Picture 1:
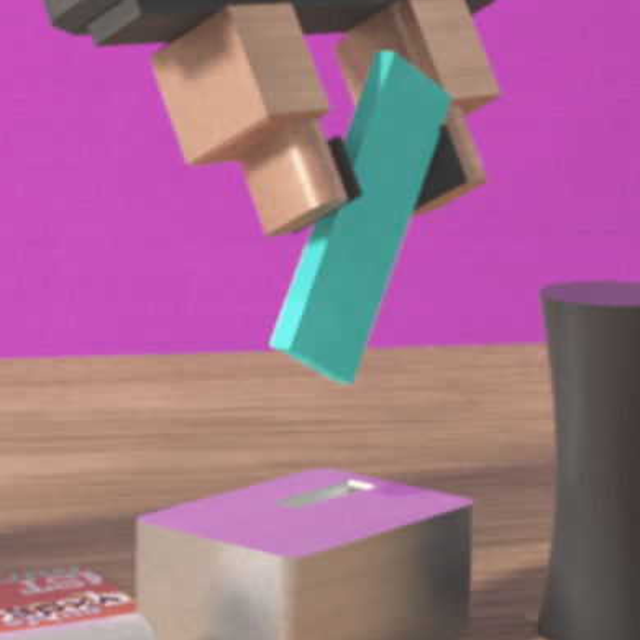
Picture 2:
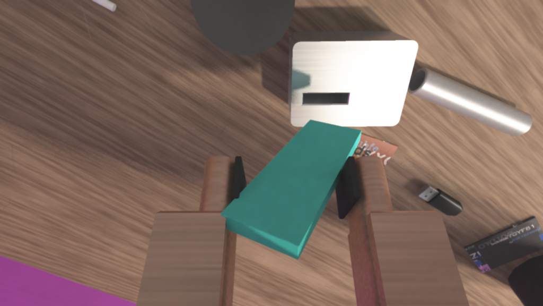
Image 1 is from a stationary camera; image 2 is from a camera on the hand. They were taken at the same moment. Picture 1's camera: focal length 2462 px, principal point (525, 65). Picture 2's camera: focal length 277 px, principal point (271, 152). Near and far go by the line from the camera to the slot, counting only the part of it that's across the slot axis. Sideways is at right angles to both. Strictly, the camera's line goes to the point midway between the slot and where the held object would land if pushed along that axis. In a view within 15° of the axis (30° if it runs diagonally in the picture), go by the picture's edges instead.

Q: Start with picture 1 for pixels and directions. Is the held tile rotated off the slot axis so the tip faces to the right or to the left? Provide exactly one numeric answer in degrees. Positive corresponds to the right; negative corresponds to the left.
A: -18

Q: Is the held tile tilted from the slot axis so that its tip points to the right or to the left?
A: left

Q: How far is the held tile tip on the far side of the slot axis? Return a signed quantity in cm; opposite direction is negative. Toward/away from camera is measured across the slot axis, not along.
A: 0.30

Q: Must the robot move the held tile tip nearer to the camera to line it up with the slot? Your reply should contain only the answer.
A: yes

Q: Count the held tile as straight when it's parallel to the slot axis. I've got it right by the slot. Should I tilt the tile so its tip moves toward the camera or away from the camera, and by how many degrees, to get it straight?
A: Tip away from the camera, 21°

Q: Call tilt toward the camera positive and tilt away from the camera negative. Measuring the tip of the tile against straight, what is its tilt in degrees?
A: +21°
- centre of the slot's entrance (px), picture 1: (323, 494)
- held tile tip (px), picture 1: (311, 365)
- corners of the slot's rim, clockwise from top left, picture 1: (275, 502), (349, 481), (370, 486), (296, 507)
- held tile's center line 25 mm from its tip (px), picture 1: (347, 265)
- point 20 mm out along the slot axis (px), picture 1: (325, 409)
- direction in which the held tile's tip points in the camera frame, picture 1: [-0.31, 0.90, -0.30]
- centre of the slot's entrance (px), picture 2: (325, 98)
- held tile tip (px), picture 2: (334, 129)
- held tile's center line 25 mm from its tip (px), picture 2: (316, 153)
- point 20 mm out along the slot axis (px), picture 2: (331, 113)
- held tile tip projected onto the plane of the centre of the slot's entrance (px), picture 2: (324, 106)
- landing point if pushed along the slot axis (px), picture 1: (309, 490)
